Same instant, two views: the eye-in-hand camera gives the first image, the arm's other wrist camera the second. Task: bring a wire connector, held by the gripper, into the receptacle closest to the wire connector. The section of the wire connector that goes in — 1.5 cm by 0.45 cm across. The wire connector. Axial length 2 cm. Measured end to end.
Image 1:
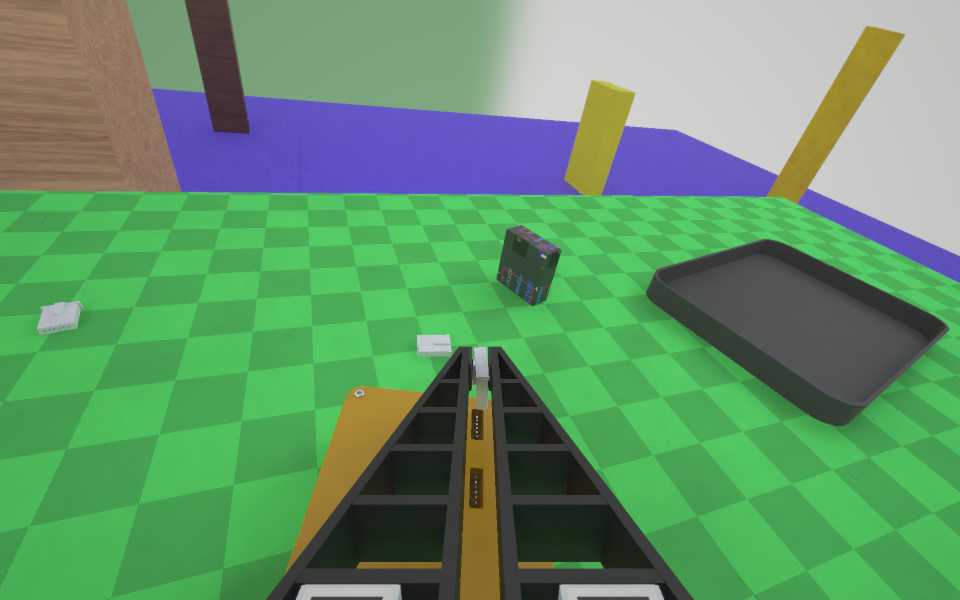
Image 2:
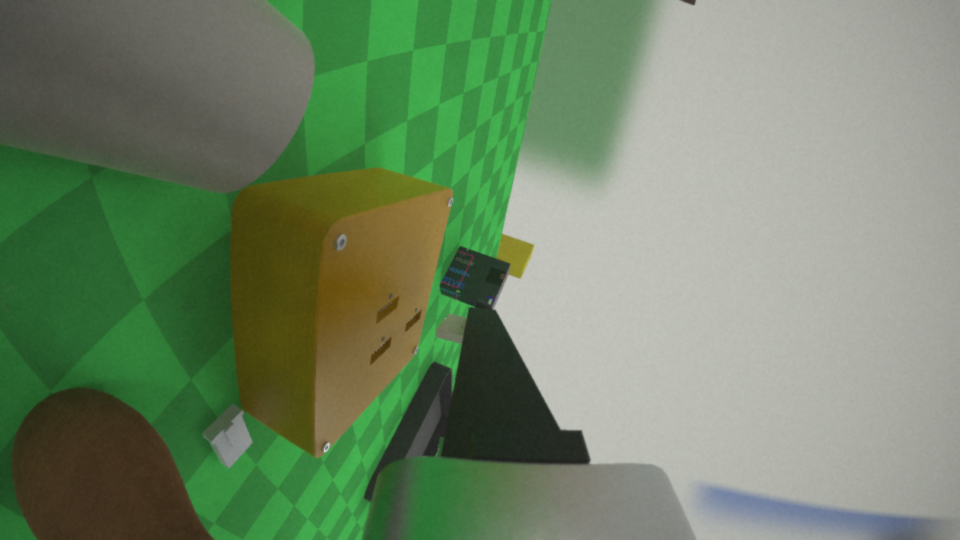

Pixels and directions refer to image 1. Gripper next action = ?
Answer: Tilt the wire connector's tail end 8° right, pivoting on its leading end. Twist it 4° clockwise, as seen from its tail end. Shift the wire connector 1.1 mm right and 5.7 mm to the near side. Then guide it straight in.

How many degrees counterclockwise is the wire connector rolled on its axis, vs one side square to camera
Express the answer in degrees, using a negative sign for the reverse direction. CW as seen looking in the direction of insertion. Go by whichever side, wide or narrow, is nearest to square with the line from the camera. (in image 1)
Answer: 4

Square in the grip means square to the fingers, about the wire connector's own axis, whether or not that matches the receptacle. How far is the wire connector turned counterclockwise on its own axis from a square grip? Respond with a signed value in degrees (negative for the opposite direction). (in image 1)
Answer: 4
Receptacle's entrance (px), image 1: x=477, y=424
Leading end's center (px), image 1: x=481, y=395
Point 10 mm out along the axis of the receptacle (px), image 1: x=480, y=409
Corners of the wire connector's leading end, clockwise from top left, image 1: x=475, y=382, x=485, y=382, x=487, y=409, x=476, y=410
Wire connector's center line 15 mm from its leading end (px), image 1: x=481, y=370
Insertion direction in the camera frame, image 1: [-0.15, 0.80, 0.59]
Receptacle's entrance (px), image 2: x=413, y=320
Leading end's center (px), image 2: x=442, y=325
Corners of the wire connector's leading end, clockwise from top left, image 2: x=449, y=312, x=448, y=321, x=435, y=337, x=436, y=328
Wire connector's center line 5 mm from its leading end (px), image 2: x=453, y=327
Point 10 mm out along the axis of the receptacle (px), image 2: x=434, y=329
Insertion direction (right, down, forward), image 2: [-0.92, -0.33, 0.18]
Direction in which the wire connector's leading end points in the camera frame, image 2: [-0.95, -0.20, 0.24]
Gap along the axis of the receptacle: 11.6 mm
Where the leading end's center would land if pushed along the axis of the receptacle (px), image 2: x=419, y=315
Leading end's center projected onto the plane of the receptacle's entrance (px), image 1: x=477, y=413

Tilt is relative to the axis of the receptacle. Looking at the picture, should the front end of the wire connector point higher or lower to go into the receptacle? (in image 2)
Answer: higher

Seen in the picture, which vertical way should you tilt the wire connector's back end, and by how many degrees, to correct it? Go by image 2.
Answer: Down, 7°

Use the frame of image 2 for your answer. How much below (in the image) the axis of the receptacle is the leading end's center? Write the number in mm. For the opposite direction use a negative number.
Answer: -3.1

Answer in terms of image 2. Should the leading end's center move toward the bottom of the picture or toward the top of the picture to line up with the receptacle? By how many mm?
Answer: 3.1 mm down
